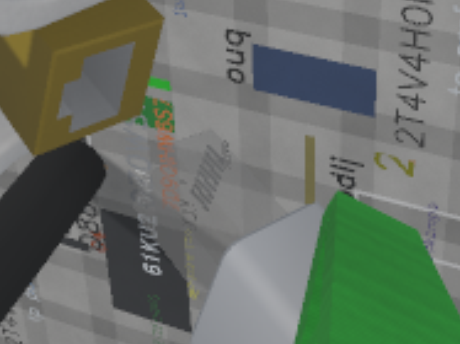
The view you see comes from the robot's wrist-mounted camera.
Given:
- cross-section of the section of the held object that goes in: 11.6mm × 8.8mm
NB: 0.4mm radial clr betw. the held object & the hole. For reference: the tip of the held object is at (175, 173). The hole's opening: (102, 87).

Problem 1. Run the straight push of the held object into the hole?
Not yet. Roll the held object 5.1° counterclockwise, as seen from its rear end. Then slide it straight in.
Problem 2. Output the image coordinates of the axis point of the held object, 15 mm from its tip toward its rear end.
(254, 268)
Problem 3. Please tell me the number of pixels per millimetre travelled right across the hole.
8.2
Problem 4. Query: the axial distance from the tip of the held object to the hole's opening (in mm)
17
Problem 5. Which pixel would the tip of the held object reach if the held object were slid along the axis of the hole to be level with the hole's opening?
(103, 86)
